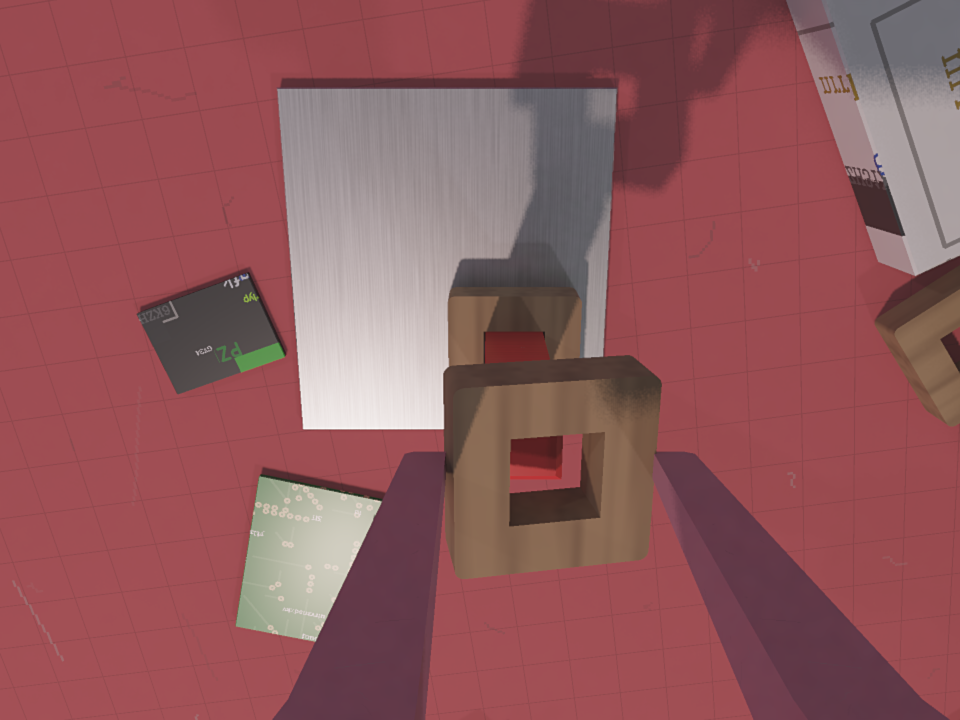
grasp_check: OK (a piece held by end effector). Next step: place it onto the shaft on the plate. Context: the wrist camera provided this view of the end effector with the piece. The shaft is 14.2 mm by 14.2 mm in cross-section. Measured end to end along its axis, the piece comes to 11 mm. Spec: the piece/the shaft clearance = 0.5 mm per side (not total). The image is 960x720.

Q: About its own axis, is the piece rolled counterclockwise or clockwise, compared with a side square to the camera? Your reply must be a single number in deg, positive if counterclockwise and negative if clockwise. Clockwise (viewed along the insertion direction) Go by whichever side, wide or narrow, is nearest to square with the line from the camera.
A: -30

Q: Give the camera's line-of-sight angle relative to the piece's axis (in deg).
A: 29°

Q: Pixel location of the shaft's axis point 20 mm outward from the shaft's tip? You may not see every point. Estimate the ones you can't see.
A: (532, 498)

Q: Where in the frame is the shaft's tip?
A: (525, 447)

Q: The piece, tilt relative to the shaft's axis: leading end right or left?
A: Left

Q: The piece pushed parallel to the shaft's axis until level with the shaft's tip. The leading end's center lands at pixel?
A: (534, 426)

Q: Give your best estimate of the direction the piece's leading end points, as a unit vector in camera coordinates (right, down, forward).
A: [-0.19, -0.32, 0.93]

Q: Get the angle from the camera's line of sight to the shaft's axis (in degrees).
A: 24°

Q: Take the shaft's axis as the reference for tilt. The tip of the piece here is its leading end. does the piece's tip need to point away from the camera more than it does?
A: yes

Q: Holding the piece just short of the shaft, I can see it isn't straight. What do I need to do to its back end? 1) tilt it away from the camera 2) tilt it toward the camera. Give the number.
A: 2

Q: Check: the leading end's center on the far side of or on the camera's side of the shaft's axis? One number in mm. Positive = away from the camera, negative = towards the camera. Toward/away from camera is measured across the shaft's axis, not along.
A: -4.0

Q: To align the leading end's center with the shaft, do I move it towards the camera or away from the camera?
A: Away

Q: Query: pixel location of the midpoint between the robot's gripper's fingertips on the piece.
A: (548, 461)

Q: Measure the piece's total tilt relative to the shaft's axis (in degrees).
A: 11°
